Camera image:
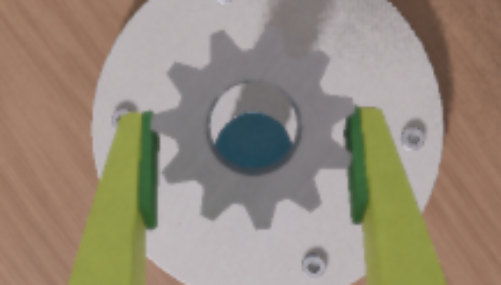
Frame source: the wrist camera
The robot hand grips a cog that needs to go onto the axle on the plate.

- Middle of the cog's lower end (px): (253, 125)
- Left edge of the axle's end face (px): (213, 152)
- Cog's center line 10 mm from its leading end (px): (253, 127)
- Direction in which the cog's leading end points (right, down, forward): [-0.03, -0.05, 1.00]
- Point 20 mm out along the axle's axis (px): (254, 161)
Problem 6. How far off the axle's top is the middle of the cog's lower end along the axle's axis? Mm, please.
Hard to tell when looking along the axis: roughly 0 to 9 mm. A look from the side would help.
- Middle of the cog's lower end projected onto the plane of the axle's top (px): (253, 124)
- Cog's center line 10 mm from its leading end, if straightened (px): (253, 127)
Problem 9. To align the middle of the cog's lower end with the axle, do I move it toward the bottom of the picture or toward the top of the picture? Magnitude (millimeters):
Down, 4.4 mm
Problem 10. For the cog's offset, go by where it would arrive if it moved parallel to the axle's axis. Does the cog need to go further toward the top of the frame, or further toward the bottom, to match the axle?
Further toward the bottom
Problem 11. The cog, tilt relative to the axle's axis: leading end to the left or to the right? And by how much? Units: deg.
0.0°
